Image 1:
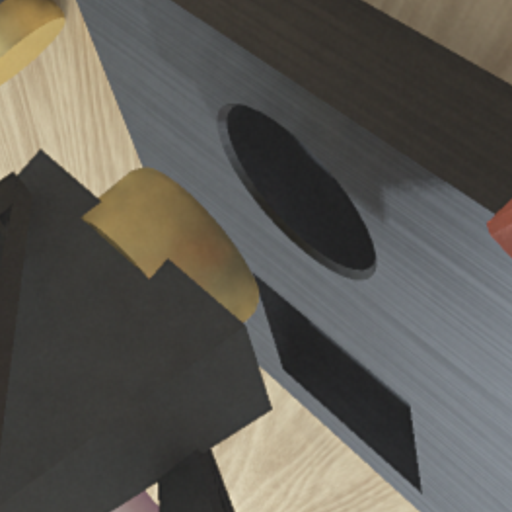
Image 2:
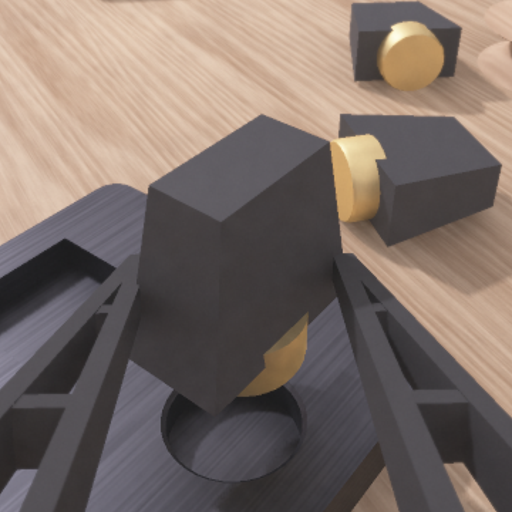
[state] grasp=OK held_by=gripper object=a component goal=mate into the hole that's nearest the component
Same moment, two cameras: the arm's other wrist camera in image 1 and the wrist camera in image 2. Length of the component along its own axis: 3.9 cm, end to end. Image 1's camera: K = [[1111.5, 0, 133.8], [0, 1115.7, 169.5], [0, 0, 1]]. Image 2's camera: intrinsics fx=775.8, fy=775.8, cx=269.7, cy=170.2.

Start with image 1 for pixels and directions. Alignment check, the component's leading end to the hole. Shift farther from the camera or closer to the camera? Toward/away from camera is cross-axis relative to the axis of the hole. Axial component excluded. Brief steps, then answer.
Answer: Image 1: leading end at [196, 237], hole at [293, 193]
Image 2: leading end at [243, 348], hole at [234, 418]
Let g be the gap along the axis, d the offset away from image 1's camera, and s the offset downward in image 1
s ≈ -3.4 mm
In image 1 it looks 11.9 mm out along the axis: 0.94 g + 0.33 d = 11.9
In image 2 it looks 11.5 mm out along the axis: 0.63 g + 0.74 d - 0.22 s = 11.5
Solving: g = 10.8 mm, d = 5.4 mm
Final answer: closer
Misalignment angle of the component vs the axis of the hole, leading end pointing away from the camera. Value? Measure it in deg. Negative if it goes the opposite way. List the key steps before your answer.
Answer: Leading end at [196, 237]
20 mm back along its center line: [67, 348]
If it were straight, that would be at [67, 348]
The difference has a component of 0.3 px closer to the camera
At about 0.89 px/mm, that's 0.3 / 0.89 = 0.3 mm
Its rear end leans asin(0.3 / 20) = 1° that way, so its leading end points farther from the camera
Final answer: 1
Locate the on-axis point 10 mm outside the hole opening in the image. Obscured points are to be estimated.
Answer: [229, 248]
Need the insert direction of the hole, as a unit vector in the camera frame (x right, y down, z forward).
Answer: [0.75, -0.61, 0.24]
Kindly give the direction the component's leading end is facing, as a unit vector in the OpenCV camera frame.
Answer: [0.75, -0.61, 0.26]
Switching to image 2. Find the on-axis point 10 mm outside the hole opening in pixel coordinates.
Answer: [233, 379]
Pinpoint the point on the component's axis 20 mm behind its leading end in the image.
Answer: [243, 262]
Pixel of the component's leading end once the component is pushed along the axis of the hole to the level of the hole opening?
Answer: [243, 390]
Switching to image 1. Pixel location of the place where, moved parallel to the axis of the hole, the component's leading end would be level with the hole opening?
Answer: [262, 181]
